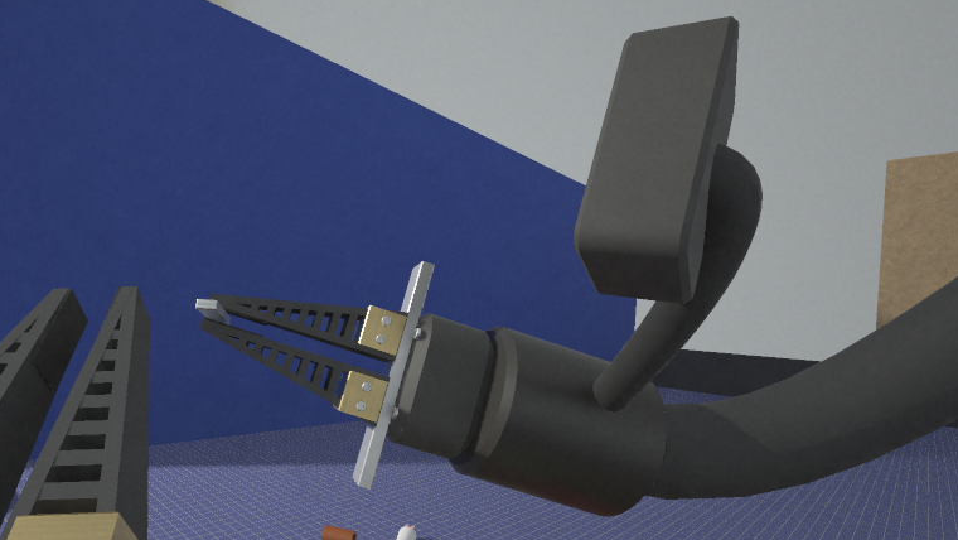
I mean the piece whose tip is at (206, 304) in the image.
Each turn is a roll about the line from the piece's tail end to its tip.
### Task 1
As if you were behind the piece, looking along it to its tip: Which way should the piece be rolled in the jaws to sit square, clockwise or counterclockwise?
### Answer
counterclockwise
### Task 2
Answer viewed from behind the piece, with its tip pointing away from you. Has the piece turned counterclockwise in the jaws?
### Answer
no
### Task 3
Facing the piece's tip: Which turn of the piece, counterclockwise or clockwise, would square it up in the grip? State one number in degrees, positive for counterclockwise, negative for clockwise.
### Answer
-14
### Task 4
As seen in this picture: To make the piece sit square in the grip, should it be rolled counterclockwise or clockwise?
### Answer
clockwise
